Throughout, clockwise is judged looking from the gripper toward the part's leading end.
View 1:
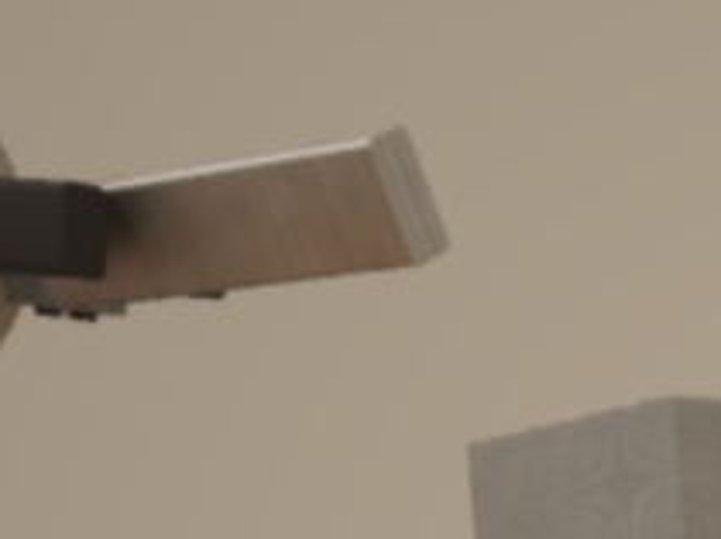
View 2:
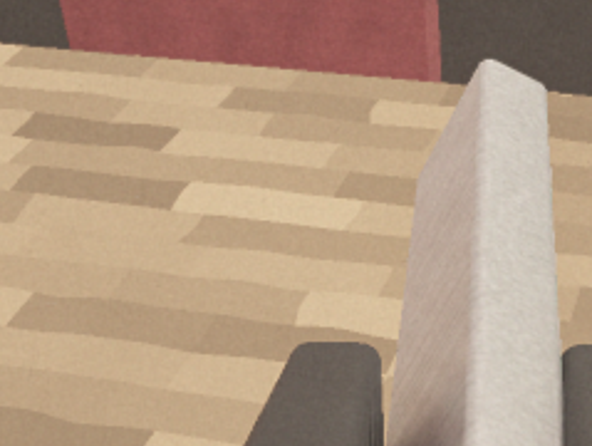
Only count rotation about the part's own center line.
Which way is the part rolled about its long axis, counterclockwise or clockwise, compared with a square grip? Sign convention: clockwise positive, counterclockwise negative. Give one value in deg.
27
